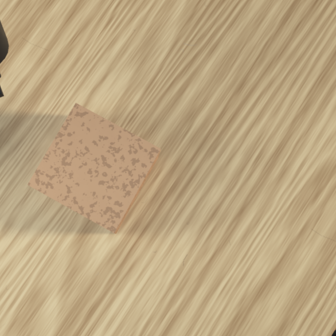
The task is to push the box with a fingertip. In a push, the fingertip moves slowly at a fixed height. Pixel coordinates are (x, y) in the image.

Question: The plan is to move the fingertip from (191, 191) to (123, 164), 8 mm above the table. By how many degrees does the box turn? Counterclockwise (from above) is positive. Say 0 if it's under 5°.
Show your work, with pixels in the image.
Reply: In the image, it goes mostly left.
The center of mass is at (96, 170).
The push's line passes above the center of mass.
Pushing left, above the center of mass, turns it counterclockwise.
Answer: 23
